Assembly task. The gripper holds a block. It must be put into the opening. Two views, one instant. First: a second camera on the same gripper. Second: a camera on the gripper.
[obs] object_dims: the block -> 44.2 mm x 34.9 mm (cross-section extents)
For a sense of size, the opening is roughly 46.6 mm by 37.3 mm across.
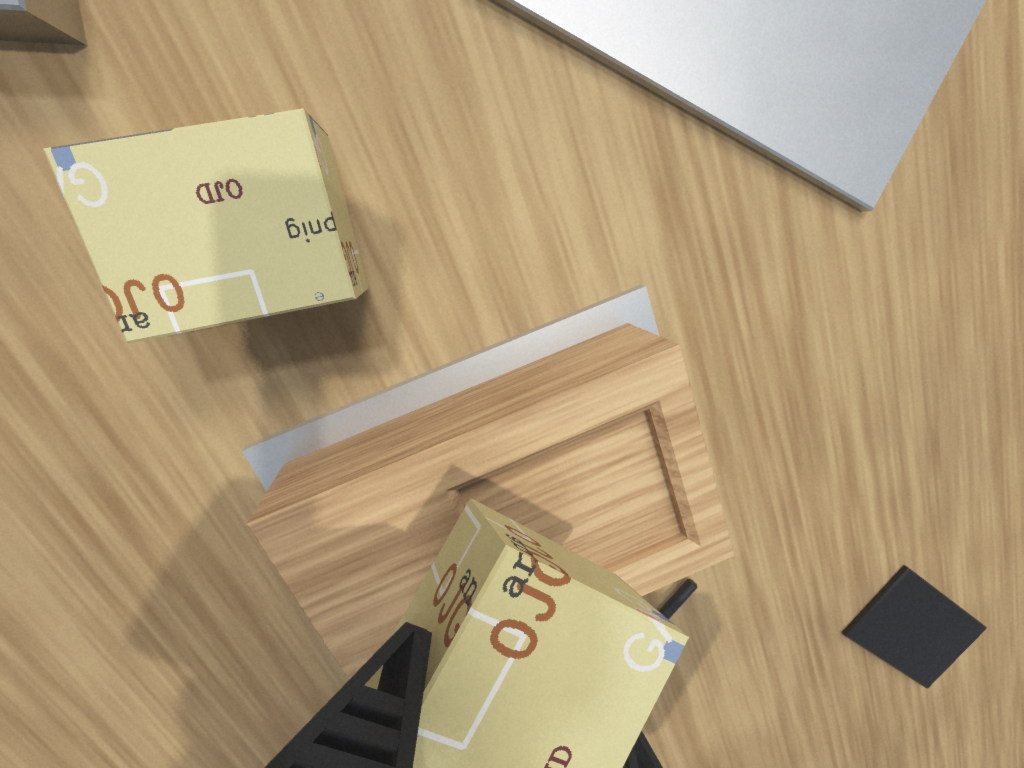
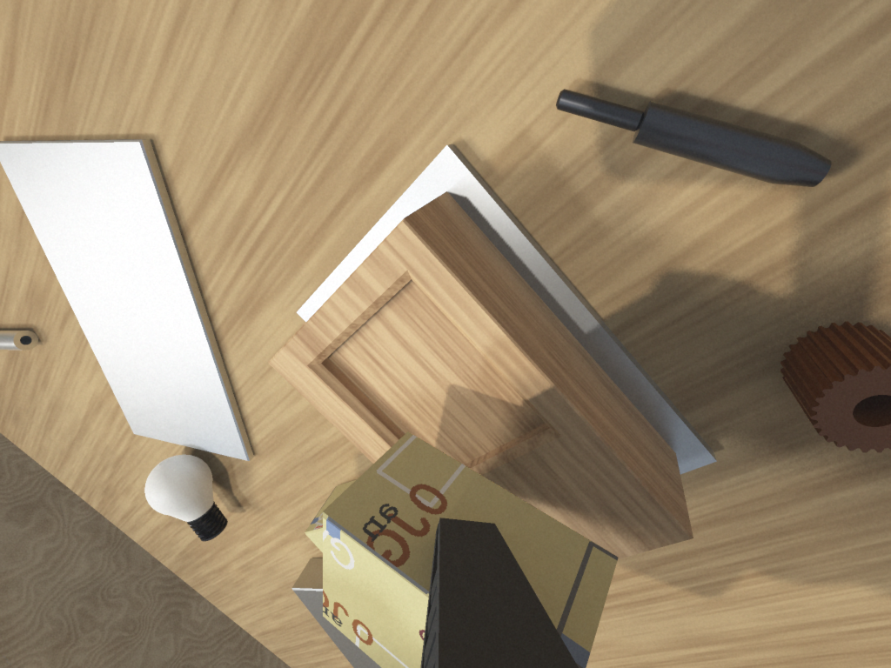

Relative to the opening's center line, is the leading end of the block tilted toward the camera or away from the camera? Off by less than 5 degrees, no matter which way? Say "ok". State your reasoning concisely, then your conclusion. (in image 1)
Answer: If it were straight, the block would be seen about 44° from end-on
It's seen about 33° from end-on
Its rear end leans 44 - 33 = 11° toward the camera, so its leading end points away from the camera
=> Away
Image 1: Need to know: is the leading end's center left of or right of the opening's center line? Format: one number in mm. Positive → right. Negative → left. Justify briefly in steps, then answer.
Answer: Leading end at [488, 640], opening at [581, 520]
Gap along the axis ≈ 20.5 mm
Pushed straight in, it lands at [477, 572]
Its miss has a component of 115.3 px left
Scale that way ≈ 4.37 px/mm
Offset = 115.3 / 4.37 = 26.4 mm
=> -26.4
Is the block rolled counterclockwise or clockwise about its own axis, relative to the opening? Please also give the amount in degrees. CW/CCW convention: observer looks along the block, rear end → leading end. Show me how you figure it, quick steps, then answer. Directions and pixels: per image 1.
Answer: Across its leading end, its midline runs from [430, 745] to [544, 539]
Matched to the opening, that would run from [381, 704] to [584, 583]
So it's rolled about 35° counterclockwise
=> Counterclockwise, 35 degrees
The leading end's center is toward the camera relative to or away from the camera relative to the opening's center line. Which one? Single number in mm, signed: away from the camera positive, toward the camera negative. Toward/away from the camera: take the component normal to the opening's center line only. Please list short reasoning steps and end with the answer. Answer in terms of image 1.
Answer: Image 1: leading end at [488, 640], opening at [581, 520]
Image 2: leading end at [484, 539], opening at [426, 398]
Let g be the gap along the axis, d the offset away from image 1's camera, and s the offset to the right in image 1
s ≈ -26.4 mm
In image 1 it looks 10.7 mm out along the axis: 0.58 g + 0.8 d + 0.15 s = 10.7
In image 2 it looks 19.2 mm out along the axis: 0.67 g - 0.68 d - 0.3 s = 19.2
Solving: g = 20.4 mm, d = 3.5 mm
=> 3.5
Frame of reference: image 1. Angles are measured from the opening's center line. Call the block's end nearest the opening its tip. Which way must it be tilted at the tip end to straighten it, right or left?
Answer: right
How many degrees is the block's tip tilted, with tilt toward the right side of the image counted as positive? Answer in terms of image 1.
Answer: -11°
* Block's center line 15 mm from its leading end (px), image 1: [510, 691]
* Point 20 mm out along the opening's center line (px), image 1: [612, 576]
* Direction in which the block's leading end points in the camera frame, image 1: [-0.28, -0.06, 0.96]
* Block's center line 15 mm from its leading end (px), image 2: [447, 599]
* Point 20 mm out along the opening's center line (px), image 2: [393, 455]
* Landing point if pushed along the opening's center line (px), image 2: [503, 469]
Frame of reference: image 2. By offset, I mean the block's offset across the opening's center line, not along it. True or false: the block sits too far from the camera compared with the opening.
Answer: True
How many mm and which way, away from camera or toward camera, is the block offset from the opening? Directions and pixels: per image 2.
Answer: 11.7 mm away from the camera.
